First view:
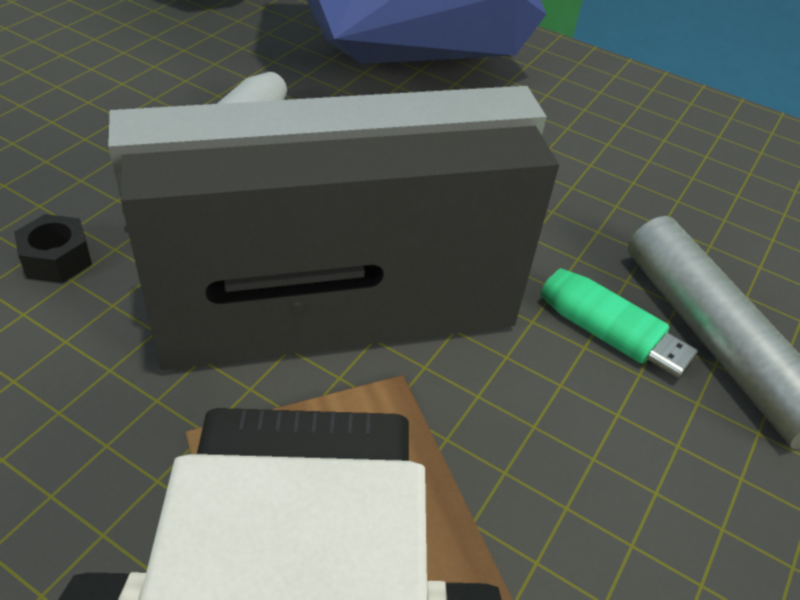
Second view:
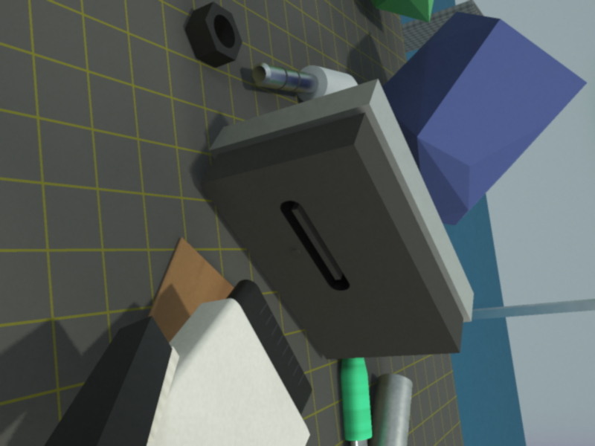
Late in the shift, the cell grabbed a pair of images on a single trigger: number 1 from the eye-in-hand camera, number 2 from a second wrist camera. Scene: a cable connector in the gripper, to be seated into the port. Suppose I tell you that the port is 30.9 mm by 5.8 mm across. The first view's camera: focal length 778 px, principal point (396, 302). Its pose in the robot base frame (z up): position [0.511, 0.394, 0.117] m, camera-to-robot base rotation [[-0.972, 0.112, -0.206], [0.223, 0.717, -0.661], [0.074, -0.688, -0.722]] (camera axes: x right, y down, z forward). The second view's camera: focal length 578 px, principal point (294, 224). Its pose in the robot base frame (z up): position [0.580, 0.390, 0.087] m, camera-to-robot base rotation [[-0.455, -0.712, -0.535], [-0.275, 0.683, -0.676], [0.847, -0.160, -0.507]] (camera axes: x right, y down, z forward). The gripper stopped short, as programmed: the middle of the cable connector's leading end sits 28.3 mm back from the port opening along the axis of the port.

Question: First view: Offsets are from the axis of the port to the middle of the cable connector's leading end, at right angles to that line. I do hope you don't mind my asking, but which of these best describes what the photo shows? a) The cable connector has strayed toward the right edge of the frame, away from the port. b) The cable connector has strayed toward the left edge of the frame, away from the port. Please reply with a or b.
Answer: b

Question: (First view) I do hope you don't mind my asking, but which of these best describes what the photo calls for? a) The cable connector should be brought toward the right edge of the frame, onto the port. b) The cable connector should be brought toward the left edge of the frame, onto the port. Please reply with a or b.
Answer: a

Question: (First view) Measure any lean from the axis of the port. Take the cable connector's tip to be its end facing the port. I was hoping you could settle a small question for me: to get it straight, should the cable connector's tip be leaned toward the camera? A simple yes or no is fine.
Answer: Yes

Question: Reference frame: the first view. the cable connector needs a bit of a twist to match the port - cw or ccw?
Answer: cw

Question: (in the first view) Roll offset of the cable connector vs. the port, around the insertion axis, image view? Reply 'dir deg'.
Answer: ccw 2.0

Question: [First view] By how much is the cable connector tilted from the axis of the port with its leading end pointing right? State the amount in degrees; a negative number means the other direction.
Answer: 13.5

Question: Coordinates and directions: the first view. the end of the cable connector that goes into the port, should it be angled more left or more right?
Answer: left
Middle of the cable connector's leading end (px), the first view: (307, 420)
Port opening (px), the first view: (296, 284)
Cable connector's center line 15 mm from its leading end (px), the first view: (297, 510)
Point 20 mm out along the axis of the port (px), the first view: (314, 374)
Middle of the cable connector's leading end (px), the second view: (276, 339)
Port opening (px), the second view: (316, 248)
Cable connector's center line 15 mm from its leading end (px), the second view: (244, 392)
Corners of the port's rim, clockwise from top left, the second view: (276, 203), (297, 199), (353, 289), (332, 291)
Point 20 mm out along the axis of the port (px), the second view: (293, 314)
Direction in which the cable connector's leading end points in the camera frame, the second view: [0.36, -0.49, 0.79]
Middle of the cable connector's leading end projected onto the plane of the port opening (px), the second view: (311, 242)
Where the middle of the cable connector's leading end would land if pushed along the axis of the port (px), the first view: (283, 286)
